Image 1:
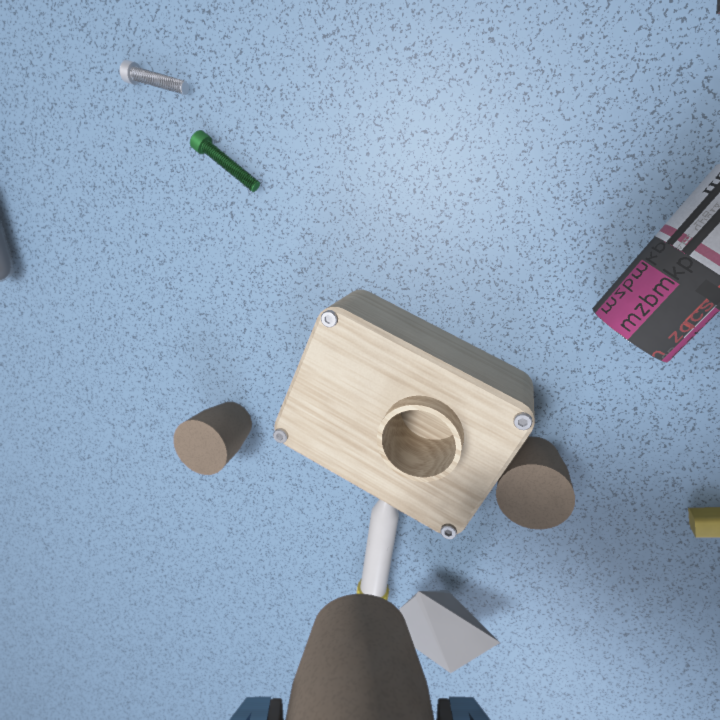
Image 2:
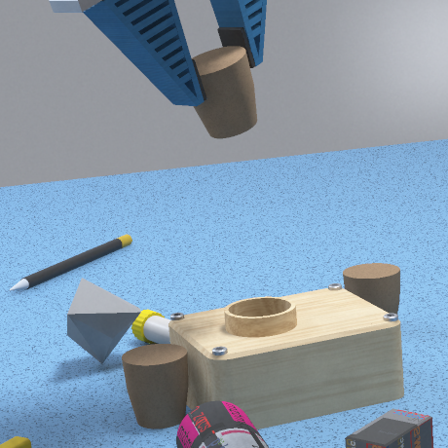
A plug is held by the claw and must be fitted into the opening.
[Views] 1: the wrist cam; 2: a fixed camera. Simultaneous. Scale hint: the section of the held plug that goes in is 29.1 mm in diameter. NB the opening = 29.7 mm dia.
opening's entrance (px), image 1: (417, 444)
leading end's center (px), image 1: (359, 630)
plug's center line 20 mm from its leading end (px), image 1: (359, 712)
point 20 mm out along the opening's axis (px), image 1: (407, 470)
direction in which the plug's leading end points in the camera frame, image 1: [0.00, -0.32, 0.95]
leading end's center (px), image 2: (233, 126)
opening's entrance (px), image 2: (259, 307)
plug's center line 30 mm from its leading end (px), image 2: (214, 66)
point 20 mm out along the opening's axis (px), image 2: (256, 266)
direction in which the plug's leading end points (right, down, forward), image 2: [0.31, 0.84, 0.45]
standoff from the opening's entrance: 86.1 mm
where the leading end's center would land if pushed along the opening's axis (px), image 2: (248, 307)
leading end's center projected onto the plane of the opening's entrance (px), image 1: (424, 455)
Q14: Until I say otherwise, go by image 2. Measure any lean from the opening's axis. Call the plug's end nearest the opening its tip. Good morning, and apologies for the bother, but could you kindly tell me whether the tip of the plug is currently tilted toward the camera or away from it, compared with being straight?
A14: Away
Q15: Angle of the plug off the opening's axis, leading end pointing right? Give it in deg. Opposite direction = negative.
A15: 12
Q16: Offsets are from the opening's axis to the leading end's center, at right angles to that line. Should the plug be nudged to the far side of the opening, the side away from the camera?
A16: No
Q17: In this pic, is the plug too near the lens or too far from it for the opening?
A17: Too far
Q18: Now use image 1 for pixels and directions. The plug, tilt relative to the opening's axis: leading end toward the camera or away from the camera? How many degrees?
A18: away, 6 degrees
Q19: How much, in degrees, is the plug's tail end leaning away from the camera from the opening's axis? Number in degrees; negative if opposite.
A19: -6
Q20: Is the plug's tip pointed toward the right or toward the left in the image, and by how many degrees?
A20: Toward the left, 16°
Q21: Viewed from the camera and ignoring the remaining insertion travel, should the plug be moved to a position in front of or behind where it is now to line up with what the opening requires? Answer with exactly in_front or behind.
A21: in_front
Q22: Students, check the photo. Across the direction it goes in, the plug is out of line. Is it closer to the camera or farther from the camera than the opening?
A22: Farther
